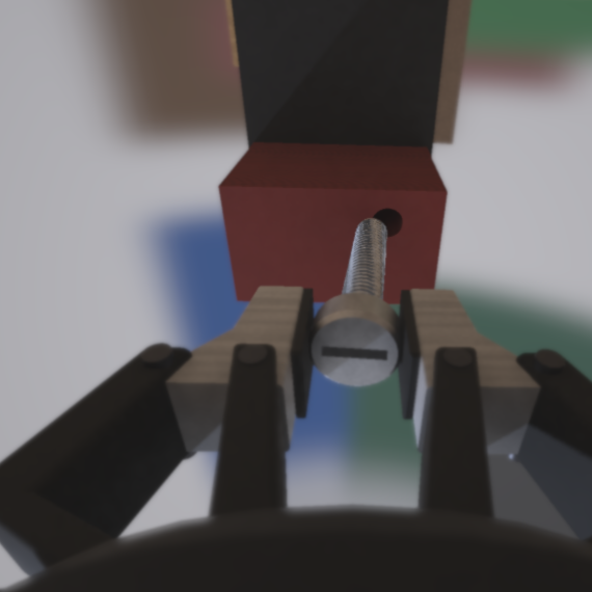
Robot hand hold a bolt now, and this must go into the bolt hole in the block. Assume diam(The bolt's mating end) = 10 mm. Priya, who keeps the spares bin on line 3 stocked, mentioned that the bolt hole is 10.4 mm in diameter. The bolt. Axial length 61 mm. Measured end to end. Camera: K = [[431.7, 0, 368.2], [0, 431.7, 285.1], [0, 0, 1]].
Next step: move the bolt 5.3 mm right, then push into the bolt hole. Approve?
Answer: No. Swing the bolt's back end 4° right and 3° to the far side, pivoting on its leading end. Then make that move, and push it straight in.
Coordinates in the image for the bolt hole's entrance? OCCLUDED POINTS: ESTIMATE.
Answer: (387, 223)
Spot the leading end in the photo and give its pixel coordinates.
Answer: (371, 231)
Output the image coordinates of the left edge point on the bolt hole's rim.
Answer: (371, 224)
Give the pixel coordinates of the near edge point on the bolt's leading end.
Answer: (370, 217)
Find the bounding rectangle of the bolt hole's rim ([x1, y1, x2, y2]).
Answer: [371, 208, 402, 237]
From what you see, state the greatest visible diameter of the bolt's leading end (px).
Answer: 30 px
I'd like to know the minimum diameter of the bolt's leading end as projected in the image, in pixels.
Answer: 28 px
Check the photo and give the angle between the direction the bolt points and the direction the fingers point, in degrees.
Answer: 5°
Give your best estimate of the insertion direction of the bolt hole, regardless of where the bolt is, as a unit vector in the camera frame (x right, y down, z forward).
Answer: [-0.01, -0.54, 0.84]
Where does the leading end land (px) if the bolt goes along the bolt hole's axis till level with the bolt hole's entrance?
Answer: (371, 224)
